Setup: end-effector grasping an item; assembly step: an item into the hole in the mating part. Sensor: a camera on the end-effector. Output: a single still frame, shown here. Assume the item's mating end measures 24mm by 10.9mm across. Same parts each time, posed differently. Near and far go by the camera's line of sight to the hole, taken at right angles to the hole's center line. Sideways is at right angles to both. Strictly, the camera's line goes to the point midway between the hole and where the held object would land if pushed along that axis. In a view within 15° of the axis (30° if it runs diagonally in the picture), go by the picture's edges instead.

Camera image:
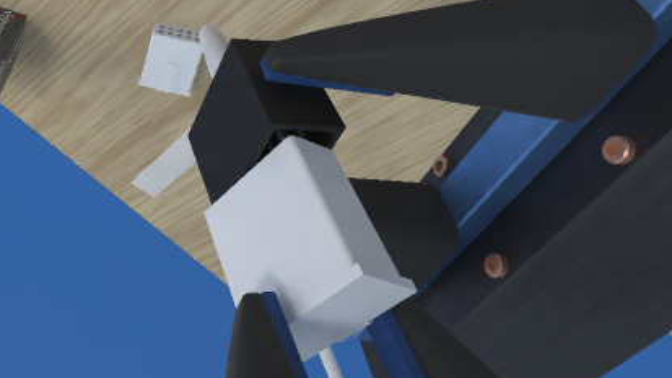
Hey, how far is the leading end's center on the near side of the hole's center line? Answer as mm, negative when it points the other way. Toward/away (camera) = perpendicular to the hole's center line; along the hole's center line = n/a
0

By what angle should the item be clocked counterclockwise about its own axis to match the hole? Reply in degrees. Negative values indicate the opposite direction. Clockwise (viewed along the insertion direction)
+20

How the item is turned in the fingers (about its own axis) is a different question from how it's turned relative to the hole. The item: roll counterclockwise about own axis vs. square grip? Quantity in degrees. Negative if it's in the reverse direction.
-26

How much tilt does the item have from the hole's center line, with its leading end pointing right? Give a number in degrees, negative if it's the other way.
0

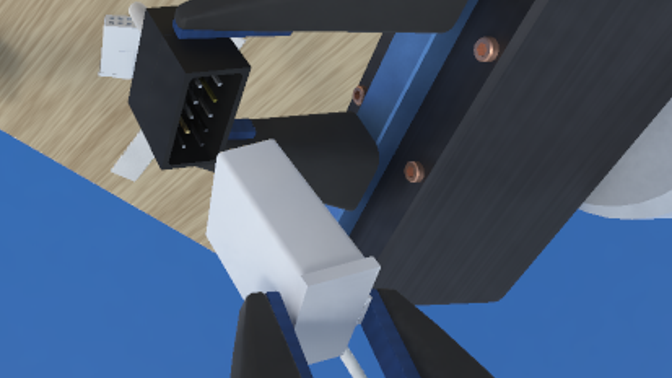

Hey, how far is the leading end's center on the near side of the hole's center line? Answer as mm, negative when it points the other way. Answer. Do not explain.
+2

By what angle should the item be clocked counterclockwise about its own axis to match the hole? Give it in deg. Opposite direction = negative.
-8

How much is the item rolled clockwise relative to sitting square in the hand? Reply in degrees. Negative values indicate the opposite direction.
-8

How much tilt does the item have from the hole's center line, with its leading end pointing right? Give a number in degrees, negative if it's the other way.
-3

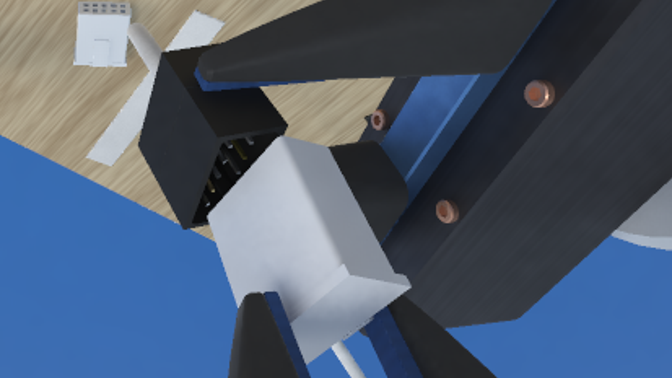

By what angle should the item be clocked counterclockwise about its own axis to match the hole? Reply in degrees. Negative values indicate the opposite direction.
+19

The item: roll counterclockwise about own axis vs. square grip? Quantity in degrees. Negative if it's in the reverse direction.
-19

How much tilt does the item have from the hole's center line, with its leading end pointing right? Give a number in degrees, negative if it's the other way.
+9

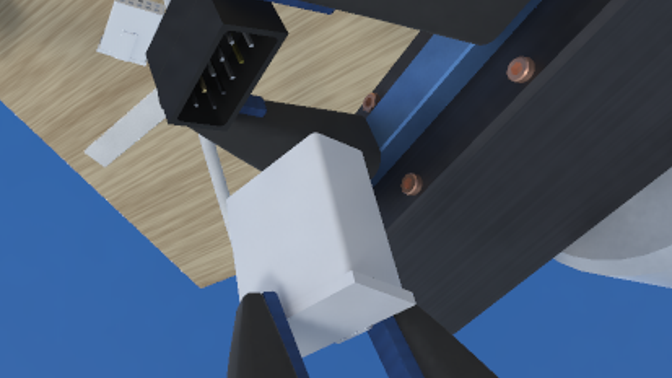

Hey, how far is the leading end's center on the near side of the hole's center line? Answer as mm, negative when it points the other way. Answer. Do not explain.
-6

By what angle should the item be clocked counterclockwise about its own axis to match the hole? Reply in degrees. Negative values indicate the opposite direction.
+12

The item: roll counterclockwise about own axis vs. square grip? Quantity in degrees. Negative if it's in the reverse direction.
-22

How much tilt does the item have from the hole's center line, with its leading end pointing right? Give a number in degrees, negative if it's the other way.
+10

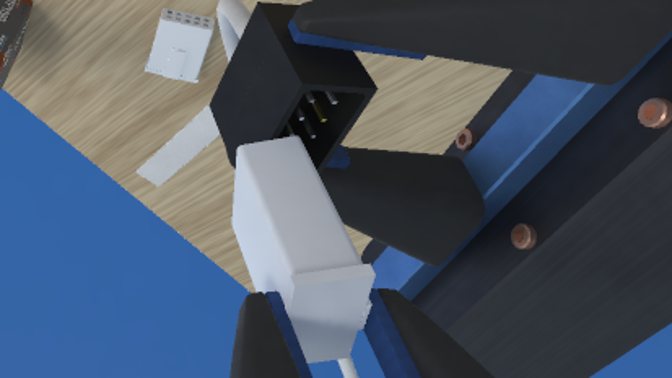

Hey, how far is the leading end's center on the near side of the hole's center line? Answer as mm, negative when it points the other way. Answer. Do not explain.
-3

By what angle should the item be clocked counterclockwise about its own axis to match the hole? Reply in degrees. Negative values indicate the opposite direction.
-19

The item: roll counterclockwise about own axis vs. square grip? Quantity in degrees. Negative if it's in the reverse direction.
+13

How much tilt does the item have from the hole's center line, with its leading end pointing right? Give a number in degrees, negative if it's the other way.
0

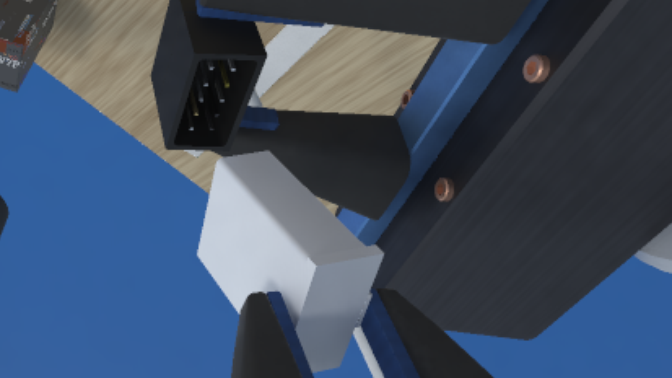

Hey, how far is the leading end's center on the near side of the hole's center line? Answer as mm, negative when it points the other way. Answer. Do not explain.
-7

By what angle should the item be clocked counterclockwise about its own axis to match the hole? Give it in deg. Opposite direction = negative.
0

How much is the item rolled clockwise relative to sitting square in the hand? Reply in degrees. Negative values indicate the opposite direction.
-1

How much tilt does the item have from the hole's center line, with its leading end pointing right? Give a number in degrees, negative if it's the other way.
-19

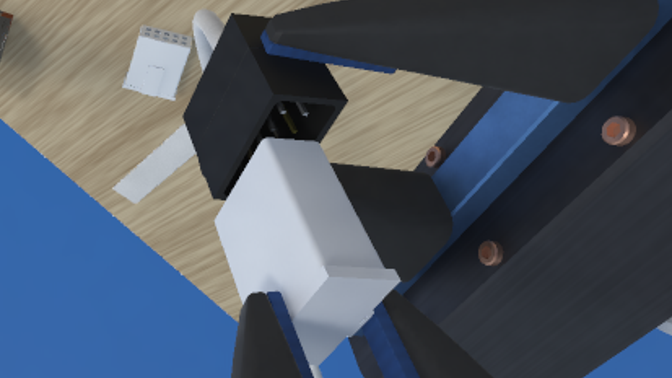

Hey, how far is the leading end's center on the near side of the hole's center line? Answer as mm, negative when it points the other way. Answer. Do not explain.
-5

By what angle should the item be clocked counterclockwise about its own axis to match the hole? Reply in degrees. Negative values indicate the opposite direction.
-1

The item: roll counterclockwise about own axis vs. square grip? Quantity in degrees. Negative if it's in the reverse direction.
-8

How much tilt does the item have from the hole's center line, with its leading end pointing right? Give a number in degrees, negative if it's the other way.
+1

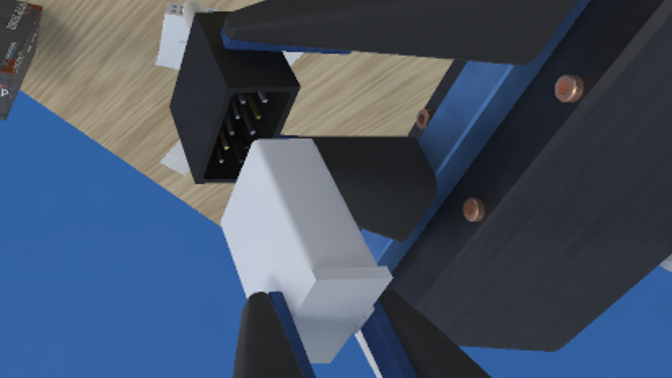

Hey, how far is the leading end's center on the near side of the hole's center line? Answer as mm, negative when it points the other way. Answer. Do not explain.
0

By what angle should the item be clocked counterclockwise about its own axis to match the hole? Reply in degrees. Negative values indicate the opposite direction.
0

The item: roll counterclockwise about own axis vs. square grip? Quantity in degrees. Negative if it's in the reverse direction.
0

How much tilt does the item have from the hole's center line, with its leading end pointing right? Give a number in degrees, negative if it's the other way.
0
